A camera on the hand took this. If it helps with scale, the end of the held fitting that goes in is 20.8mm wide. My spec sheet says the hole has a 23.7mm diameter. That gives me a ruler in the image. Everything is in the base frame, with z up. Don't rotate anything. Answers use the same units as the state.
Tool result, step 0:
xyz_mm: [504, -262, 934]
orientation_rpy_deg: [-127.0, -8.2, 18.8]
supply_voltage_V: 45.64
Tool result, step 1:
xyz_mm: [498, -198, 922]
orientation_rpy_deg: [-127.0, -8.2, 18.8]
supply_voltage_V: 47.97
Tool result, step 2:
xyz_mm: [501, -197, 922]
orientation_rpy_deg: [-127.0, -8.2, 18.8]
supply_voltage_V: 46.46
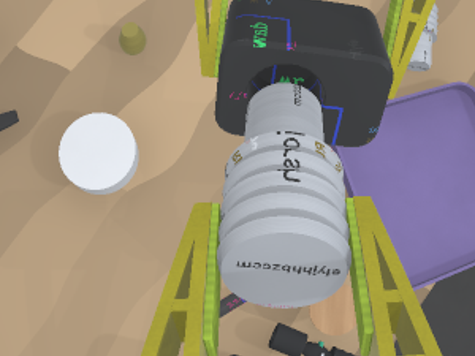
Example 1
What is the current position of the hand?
[501, -197, 922]
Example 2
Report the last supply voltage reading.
46.46 V
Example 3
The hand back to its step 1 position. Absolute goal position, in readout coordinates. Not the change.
[498, -198, 922]
